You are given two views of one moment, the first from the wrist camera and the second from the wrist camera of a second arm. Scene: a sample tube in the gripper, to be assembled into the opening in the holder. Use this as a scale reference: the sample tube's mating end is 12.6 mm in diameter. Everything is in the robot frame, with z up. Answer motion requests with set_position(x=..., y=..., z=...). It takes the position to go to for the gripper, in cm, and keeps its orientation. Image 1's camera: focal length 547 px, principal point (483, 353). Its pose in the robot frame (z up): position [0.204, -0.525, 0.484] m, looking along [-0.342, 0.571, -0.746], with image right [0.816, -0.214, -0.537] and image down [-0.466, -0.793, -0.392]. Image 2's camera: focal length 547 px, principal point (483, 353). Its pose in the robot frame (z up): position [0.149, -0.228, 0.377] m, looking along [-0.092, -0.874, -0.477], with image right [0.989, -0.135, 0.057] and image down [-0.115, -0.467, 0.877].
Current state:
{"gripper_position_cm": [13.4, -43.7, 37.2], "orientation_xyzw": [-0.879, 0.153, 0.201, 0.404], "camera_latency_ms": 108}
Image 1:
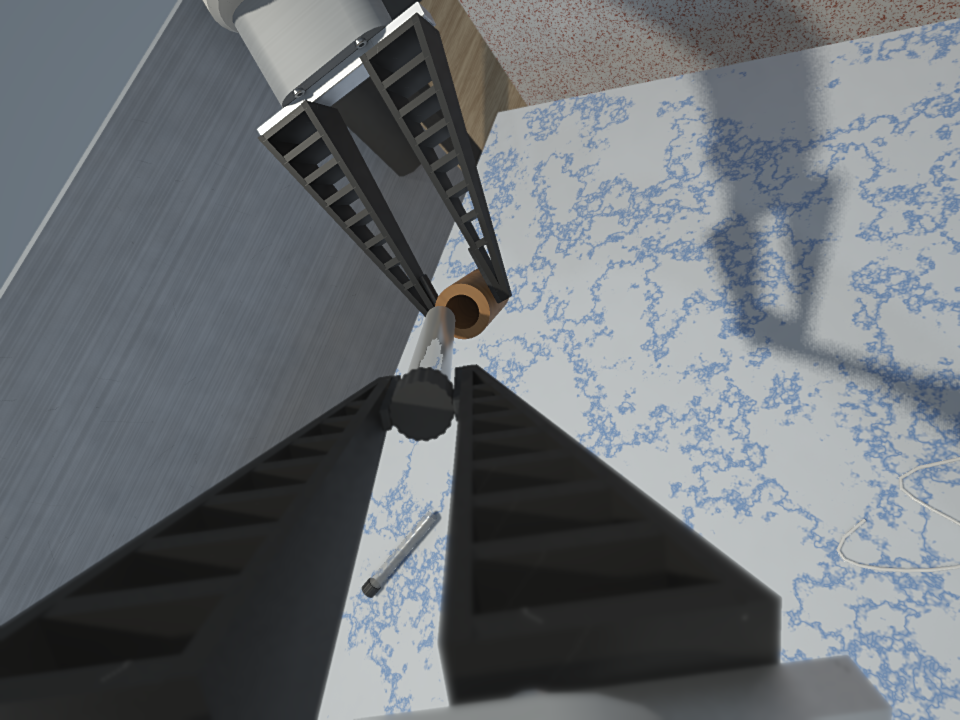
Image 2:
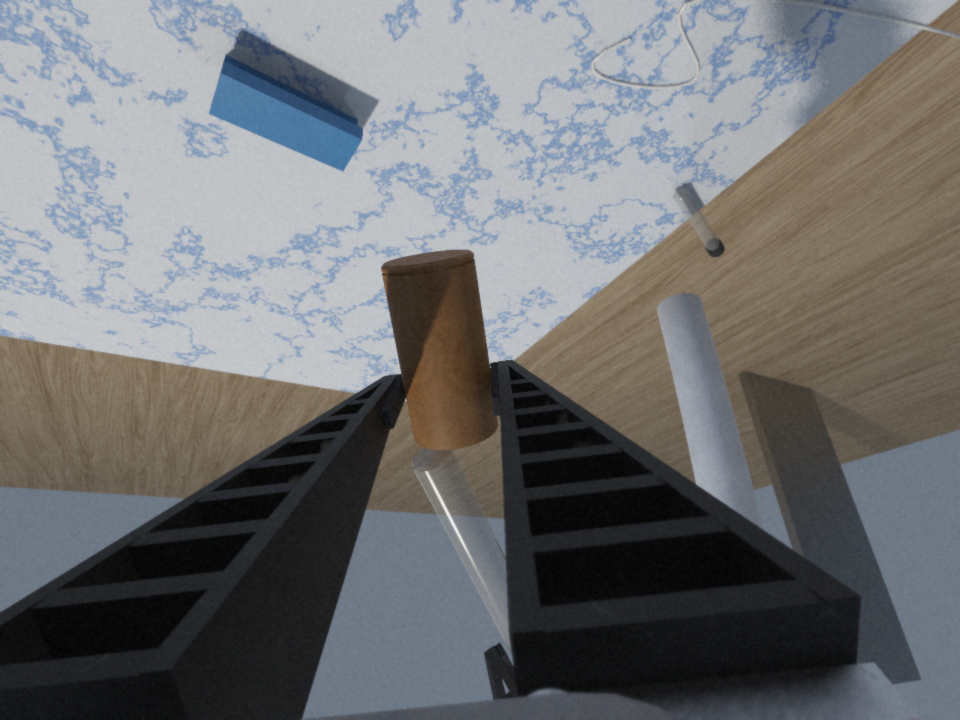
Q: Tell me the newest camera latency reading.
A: 108 ms

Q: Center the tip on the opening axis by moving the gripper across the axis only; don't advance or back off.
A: set_position(x=14.2, y=-43.9, z=37.0)
